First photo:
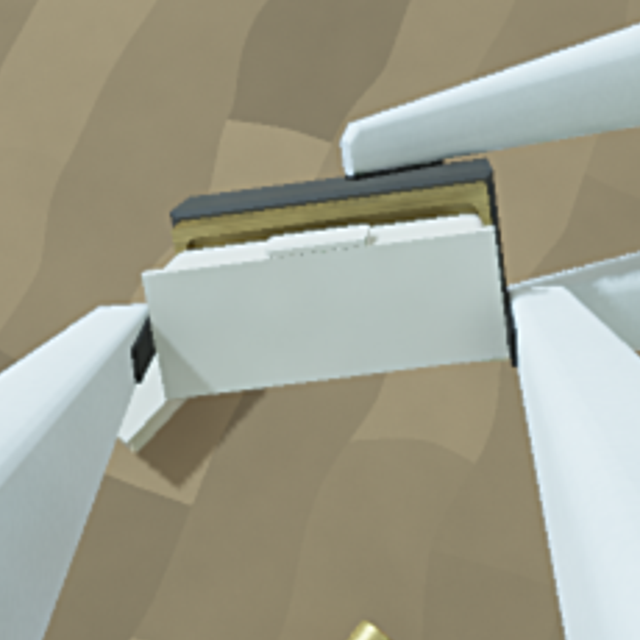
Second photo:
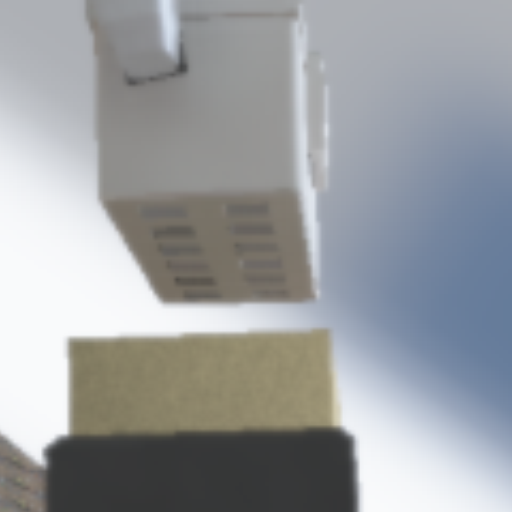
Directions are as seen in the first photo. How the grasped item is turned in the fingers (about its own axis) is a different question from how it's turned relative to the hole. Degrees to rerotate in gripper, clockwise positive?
+5°
